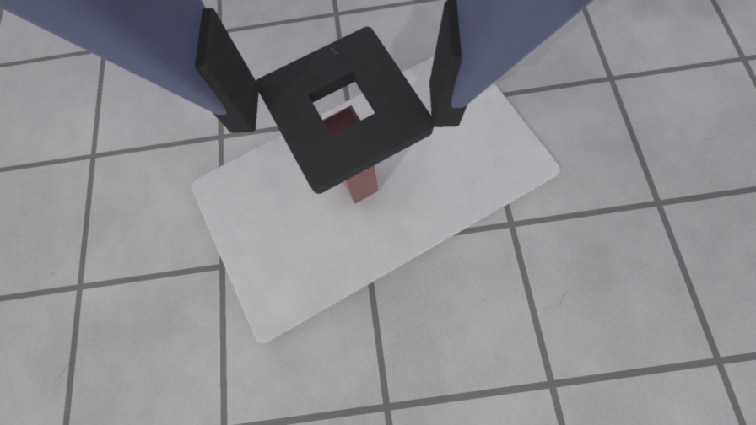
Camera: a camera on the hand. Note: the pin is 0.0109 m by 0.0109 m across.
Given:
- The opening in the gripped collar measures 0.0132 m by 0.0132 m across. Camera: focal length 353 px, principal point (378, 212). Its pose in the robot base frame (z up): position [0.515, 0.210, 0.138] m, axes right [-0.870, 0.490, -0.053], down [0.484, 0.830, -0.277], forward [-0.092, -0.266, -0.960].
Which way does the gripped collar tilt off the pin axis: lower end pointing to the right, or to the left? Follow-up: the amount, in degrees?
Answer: left, 1 degree

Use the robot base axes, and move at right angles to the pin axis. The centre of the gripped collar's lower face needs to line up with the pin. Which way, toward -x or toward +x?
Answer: +x

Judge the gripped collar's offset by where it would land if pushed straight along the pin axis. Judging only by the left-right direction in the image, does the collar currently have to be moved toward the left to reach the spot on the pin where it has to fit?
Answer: Yes

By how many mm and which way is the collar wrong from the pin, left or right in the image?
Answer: 1.6 mm right

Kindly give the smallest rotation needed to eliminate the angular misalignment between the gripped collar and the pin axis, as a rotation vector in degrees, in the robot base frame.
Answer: [2, 1, 0]

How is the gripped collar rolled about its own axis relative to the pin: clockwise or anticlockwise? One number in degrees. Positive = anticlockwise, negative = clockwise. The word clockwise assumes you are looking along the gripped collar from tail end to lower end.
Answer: 0

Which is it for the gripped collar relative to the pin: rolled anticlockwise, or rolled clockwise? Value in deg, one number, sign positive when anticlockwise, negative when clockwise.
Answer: 0

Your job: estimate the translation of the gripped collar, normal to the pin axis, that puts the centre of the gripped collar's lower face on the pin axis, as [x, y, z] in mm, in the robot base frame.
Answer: [1.7, 0.1, 0.0]

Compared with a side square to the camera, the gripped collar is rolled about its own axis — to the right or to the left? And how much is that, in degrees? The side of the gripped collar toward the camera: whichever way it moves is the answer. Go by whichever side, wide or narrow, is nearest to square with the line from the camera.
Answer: right, 17 degrees

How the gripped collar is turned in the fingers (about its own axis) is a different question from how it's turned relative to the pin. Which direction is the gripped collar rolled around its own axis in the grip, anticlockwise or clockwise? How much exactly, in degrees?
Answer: anticlockwise, 28 degrees

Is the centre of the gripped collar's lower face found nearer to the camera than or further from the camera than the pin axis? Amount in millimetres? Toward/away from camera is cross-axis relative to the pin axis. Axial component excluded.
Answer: further, 0.5 mm
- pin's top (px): (342, 126)
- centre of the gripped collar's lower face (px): (344, 111)
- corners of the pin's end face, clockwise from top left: (321, 121), (349, 107), (364, 131), (335, 147)
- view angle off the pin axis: 31 degrees
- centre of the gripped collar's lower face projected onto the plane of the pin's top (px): (348, 123)
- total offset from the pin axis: 1.7 mm
